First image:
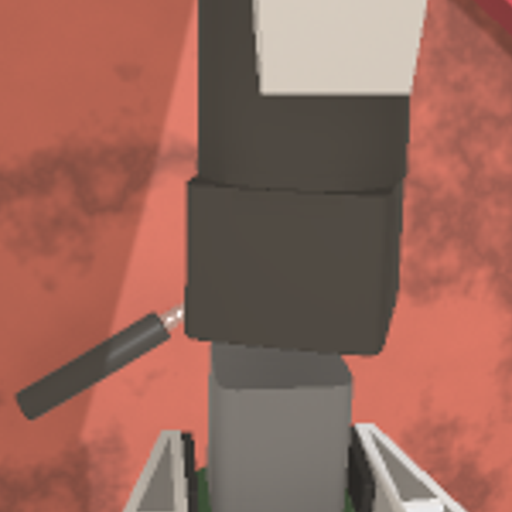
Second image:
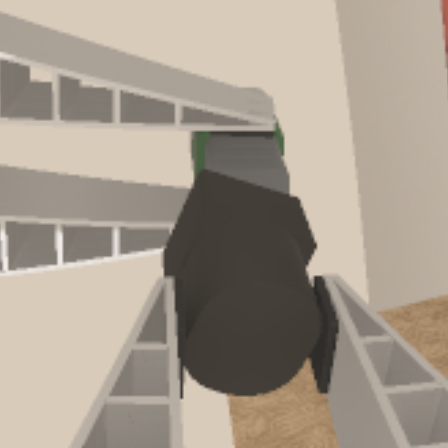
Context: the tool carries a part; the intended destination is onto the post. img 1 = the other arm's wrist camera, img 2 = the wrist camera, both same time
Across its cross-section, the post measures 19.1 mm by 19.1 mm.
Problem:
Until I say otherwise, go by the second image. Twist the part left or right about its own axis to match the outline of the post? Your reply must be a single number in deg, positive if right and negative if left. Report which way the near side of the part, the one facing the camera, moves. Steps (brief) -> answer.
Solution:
Across its leading end, its midline runs from (179, 213) to (281, 242)
Matched to the post, that would run from (176, 228) to (285, 227)
So it's rolled about 19° right
Answer: -19
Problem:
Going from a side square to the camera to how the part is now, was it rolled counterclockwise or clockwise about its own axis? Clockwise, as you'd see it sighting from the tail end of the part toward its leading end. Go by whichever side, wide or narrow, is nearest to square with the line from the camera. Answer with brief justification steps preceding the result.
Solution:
Across its leading end, its midline runs from (179, 213) to (281, 242)
Square to the camera, that would run from (177, 238) to (285, 217)
So it's rolled about 31° clockwise
Answer: Clockwise
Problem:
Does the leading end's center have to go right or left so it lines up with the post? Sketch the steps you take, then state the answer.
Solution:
Leading end at (231, 228), post at (249, 204)
Gap along the axis ≈ 9.0 mm
Pushed straight on, it lands at (227, 210)
Its miss has a component of 22.3 px left
Scale that way ≈ 4.09 px/mm
Offset = 22.3 / 4.09 = 5.5 mm
Answer: Right
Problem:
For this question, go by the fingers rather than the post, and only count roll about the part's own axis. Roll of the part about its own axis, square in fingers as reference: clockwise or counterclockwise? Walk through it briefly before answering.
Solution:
Across its leading end, its midline runs from (179, 213) to (281, 242)
Square in the fingers, that would run from (176, 228) to (285, 227)
So it's rolled about 19° clockwise
Answer: Clockwise
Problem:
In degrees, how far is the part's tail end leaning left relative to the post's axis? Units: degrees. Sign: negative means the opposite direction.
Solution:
0
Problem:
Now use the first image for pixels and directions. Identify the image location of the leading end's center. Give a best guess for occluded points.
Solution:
(297, 316)
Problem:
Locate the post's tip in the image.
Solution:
(279, 361)
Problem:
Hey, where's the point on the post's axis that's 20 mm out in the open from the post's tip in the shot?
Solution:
(283, 230)
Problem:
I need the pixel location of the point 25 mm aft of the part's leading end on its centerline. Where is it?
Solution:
(303, 138)
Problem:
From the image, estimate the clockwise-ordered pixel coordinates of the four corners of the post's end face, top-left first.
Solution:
(208, 339), (331, 336), (357, 385), (218, 390)
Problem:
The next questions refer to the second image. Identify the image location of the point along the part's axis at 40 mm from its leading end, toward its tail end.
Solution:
(249, 328)
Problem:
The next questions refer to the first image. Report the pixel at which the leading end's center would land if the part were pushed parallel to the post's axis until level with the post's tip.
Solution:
(295, 375)
